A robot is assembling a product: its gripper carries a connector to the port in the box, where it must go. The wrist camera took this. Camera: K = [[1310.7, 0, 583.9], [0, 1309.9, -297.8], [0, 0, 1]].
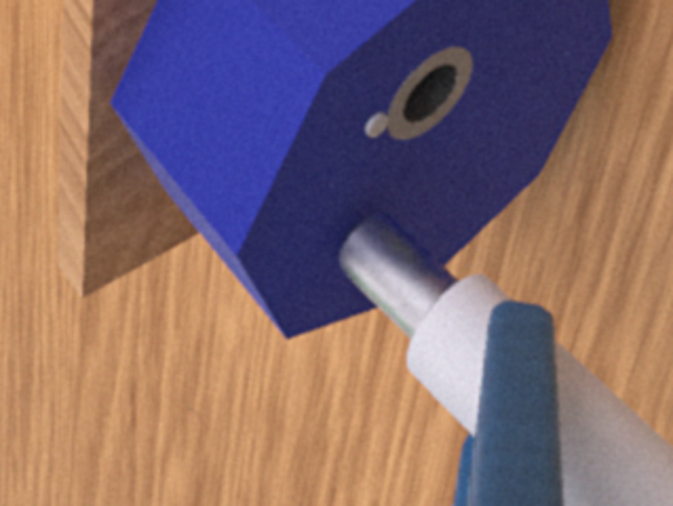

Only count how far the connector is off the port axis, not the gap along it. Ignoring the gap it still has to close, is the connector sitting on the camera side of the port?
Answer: No
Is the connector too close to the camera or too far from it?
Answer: Too far
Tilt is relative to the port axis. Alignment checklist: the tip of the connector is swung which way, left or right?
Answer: left
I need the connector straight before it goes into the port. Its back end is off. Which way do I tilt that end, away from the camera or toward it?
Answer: Away from the camera.
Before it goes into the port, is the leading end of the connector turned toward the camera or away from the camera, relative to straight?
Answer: away
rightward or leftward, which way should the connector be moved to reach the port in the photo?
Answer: rightward
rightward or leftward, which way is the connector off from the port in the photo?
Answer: leftward
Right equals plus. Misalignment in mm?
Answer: -11.7 mm
